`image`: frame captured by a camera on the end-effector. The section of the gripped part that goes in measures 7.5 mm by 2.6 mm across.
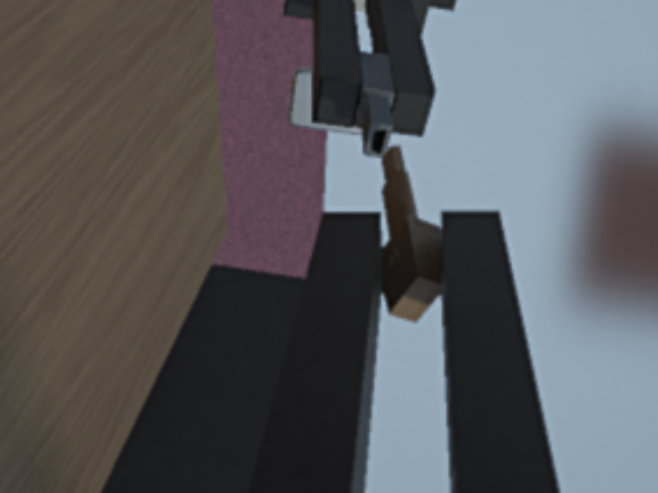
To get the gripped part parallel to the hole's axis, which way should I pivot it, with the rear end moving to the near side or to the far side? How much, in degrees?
far side, 1°
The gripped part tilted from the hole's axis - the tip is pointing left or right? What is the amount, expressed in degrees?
left, 1°
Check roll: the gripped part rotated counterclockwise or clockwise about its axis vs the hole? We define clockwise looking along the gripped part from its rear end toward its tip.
clockwise
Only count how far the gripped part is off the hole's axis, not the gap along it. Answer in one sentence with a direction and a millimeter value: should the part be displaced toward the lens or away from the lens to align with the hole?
It should be displaced 1.4 mm away from the lens.
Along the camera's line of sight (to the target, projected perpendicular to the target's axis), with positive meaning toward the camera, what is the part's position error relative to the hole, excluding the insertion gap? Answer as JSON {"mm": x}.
{"mm": 1.4}
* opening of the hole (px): [378, 141]
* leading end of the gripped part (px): [389, 154]
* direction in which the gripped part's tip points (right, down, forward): [-0.13, -0.60, 0.79]
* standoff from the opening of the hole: 8.6 mm
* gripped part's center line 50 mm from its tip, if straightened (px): [409, 294]
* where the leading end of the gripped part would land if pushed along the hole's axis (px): [387, 135]
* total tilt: 2°
